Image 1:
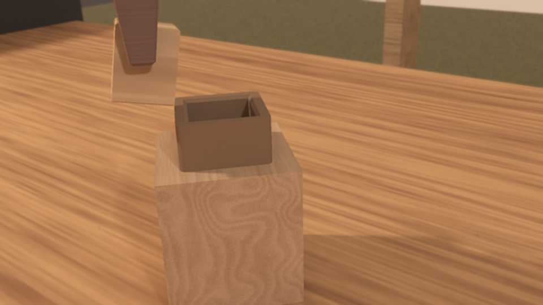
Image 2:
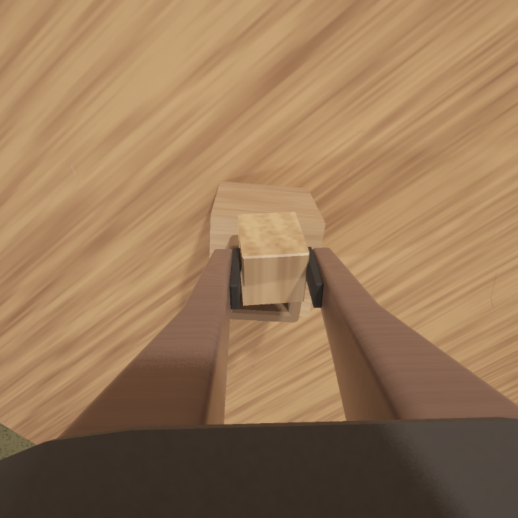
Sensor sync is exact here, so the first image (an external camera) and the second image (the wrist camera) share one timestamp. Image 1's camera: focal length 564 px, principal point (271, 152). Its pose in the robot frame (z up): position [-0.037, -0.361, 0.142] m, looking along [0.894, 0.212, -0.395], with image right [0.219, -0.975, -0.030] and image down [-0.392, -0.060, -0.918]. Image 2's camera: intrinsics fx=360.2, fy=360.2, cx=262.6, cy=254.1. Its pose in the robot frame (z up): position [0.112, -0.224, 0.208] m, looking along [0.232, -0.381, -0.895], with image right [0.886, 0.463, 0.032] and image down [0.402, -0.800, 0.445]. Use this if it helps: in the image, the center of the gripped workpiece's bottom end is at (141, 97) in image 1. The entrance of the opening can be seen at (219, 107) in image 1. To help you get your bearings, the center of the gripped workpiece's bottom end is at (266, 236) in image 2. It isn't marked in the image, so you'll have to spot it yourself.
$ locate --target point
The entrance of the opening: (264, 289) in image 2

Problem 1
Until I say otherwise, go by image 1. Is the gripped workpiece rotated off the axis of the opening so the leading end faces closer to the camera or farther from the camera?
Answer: Closer

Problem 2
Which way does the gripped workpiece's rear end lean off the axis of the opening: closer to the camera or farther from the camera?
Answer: Farther

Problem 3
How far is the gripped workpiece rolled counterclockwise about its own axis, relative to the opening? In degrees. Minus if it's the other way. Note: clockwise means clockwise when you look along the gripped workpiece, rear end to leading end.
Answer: 5

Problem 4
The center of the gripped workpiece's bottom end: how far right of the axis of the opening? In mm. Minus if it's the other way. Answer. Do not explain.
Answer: -28.0

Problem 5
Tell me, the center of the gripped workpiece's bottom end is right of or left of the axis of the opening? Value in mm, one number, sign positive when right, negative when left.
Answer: -28.0

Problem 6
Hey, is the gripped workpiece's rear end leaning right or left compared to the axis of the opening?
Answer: Right

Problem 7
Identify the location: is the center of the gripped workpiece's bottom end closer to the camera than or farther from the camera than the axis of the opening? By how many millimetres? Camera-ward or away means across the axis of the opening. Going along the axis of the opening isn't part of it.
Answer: 2.3 mm closer

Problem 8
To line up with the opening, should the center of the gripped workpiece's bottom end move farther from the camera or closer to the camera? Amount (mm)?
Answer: 2.3 mm farther

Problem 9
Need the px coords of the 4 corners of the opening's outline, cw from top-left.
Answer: (186, 100), (247, 95), (256, 115), (188, 120)

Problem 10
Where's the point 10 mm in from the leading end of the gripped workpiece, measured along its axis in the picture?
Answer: (143, 70)

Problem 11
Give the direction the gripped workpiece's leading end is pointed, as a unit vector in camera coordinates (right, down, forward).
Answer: [-0.13, 0.95, 0.28]

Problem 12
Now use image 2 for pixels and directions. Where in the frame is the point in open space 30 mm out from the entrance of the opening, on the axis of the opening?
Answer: (267, 333)

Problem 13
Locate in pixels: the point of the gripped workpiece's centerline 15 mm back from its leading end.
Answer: (270, 260)

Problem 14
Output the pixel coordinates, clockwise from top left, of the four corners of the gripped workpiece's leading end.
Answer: (239, 214), (293, 212), (290, 255), (240, 258)

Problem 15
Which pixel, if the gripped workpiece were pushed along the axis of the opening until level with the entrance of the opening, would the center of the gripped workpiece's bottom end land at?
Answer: (265, 229)

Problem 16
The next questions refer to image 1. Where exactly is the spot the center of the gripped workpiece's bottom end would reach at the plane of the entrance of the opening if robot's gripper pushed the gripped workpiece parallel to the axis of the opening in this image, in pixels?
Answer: (144, 115)
